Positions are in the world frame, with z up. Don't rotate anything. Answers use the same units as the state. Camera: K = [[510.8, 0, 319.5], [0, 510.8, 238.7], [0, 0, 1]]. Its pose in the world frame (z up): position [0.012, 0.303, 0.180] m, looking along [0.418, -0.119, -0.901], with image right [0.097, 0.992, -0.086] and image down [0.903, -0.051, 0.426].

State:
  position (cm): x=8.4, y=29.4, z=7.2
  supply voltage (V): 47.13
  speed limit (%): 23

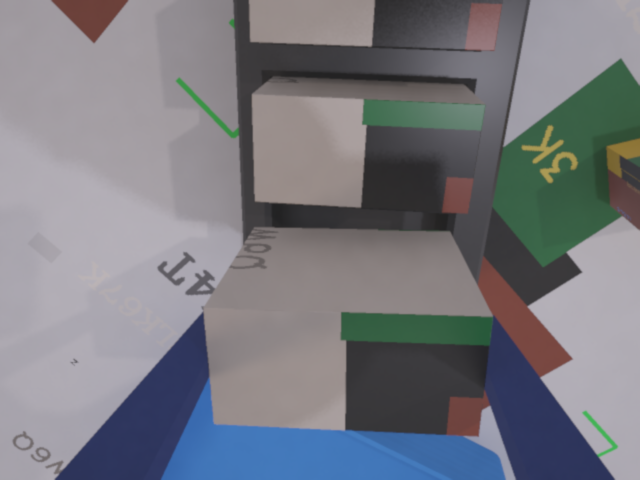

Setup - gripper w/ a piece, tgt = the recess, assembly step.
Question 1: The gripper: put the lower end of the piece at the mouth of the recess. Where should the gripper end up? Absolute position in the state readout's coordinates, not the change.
x=8.6, y=29.5, z=5.3
